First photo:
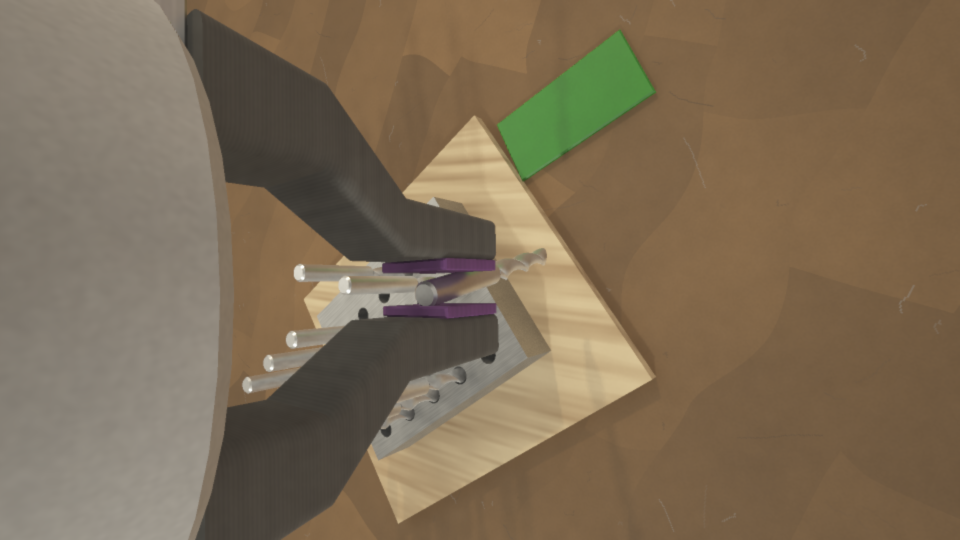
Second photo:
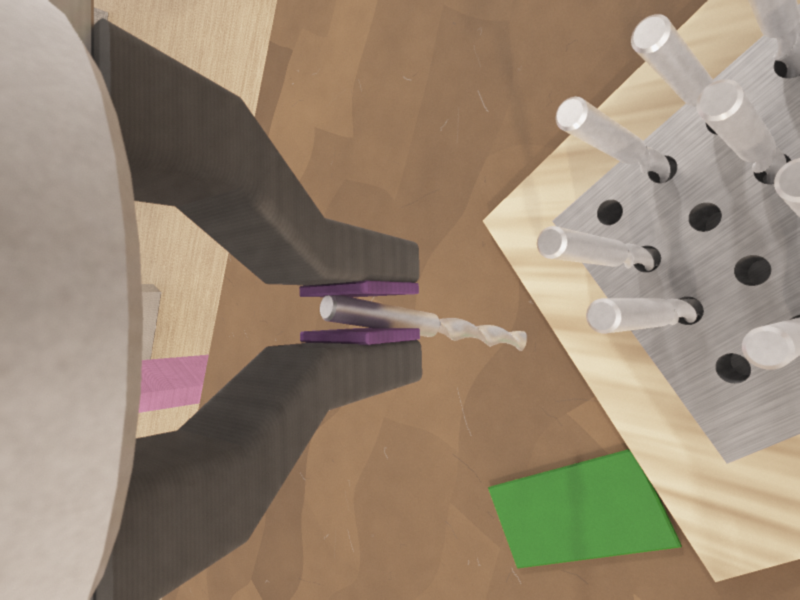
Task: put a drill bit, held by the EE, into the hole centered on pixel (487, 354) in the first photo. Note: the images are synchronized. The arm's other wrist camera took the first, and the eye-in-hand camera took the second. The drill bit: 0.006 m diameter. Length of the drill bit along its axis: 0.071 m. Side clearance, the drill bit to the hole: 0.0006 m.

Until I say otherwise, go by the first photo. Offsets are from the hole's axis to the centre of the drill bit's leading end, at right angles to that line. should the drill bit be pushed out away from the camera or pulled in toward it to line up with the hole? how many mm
pushed out away from the camera, 30 mm

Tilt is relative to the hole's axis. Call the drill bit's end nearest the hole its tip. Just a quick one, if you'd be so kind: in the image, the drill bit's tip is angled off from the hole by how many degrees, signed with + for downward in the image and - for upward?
-10°

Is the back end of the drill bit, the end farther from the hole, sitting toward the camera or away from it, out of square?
Toward the camera
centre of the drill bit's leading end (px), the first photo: (543,256)
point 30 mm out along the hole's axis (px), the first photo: (438,366)
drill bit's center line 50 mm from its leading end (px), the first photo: (472,279)
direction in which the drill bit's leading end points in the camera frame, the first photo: [0.48, -0.14, 0.87]
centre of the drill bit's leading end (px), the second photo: (522,341)
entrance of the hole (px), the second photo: (609,212)
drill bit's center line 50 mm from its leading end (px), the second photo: (401,319)
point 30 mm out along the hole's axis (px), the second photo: (559,196)
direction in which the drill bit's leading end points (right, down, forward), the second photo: [0.74, 0.17, 0.65]
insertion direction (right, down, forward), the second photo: [0.69, 0.01, 0.72]
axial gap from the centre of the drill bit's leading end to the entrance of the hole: 4 mm
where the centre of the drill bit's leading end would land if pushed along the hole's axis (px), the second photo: (528,340)
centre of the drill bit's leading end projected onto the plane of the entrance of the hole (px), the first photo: (547,256)

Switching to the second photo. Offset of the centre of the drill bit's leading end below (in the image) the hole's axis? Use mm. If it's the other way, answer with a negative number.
39

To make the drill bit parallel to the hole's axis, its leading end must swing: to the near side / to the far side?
far side

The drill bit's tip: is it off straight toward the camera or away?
Toward, by 6°.
